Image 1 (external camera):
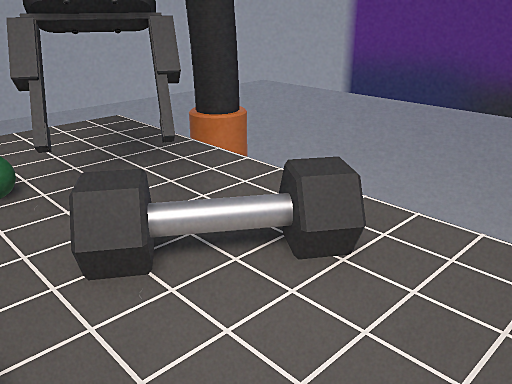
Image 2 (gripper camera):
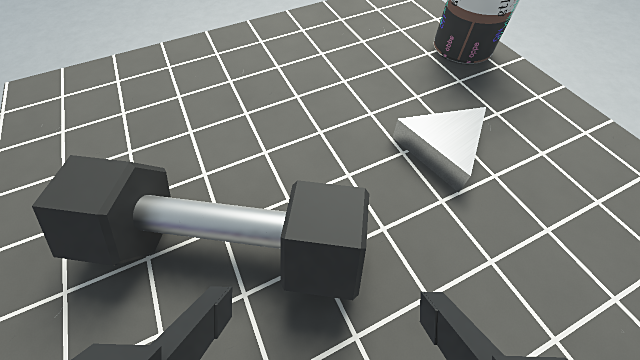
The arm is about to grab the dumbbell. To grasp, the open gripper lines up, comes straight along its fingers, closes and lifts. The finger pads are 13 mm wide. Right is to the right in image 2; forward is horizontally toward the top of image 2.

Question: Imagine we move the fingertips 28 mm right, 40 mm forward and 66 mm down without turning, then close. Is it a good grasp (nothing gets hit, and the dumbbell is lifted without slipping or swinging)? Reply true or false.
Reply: false

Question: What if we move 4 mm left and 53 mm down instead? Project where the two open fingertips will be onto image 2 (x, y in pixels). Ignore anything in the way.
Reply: (248, 321) and (388, 325)

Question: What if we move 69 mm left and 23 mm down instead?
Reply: (106, 312) and (267, 316)

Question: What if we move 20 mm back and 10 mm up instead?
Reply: (217, 352) and (436, 358)
